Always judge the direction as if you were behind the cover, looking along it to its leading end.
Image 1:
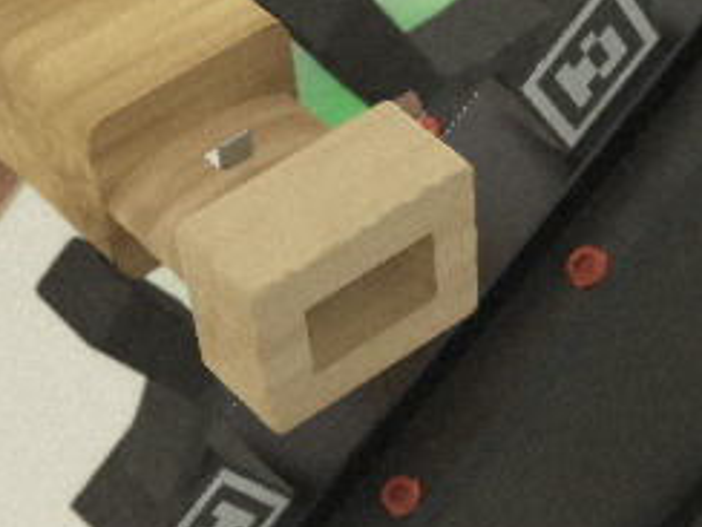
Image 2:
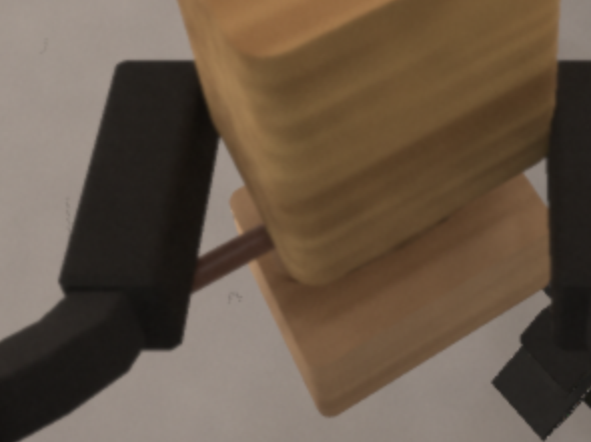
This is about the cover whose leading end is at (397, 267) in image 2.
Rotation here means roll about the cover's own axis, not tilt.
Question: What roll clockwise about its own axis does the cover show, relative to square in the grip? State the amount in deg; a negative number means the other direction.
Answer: -31
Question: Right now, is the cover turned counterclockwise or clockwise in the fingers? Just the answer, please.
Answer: Counterclockwise
